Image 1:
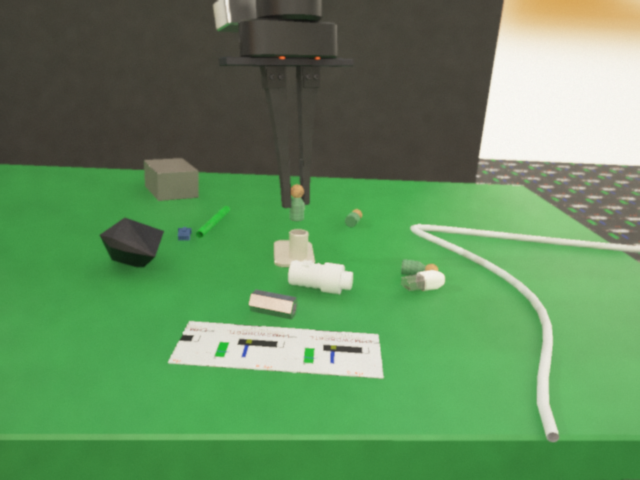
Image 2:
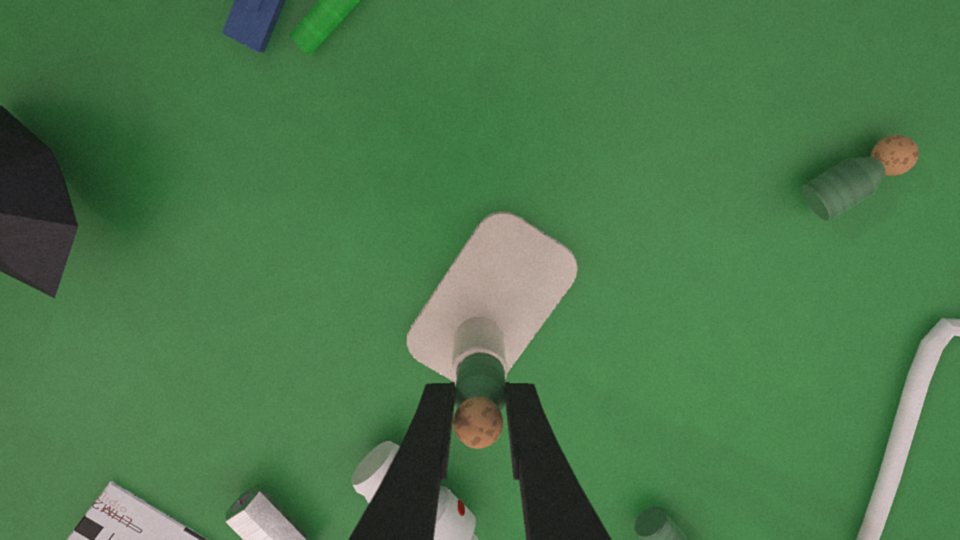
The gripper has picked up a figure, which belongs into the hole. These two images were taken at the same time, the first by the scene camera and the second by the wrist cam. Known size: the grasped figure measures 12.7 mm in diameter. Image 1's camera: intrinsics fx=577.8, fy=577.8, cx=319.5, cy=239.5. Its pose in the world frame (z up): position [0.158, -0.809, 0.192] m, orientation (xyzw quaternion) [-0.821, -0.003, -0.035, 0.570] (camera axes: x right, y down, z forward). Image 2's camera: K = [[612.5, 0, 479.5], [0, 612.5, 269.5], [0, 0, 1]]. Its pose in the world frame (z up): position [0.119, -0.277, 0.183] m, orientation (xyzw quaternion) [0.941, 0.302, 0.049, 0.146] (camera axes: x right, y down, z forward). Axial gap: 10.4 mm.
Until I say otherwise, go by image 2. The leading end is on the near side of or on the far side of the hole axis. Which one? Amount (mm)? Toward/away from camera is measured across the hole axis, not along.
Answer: Near side, 5.1 mm
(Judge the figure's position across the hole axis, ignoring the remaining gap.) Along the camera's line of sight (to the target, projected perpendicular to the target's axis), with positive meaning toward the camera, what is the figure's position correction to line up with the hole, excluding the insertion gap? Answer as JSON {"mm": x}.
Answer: {"mm": -5.1}
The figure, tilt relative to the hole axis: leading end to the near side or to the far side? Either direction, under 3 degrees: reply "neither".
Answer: neither
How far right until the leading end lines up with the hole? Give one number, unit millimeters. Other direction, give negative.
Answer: -0.7
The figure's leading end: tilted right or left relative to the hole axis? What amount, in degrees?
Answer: Right, 2 degrees
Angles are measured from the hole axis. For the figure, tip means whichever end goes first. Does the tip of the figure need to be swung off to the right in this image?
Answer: No.
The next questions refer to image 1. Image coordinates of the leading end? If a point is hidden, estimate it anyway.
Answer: (296, 219)
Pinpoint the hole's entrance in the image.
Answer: (299, 232)
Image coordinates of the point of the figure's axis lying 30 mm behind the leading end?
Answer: (297, 185)
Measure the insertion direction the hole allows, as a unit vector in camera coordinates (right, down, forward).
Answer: [-0.06, 0.94, 0.35]
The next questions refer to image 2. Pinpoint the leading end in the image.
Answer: (481, 373)
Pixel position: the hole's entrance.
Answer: (478, 372)
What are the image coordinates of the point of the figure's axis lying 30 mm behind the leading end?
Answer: (477, 435)
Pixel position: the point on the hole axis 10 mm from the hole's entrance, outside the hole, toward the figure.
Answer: (478, 390)
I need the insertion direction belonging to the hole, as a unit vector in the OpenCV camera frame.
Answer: [0.00, -0.30, 0.95]
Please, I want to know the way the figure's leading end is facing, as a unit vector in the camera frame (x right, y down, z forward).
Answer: [0.03, -0.29, 0.96]
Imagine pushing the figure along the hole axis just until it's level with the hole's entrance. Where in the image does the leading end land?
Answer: (481, 356)
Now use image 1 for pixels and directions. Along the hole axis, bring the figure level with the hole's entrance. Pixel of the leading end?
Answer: (296, 230)
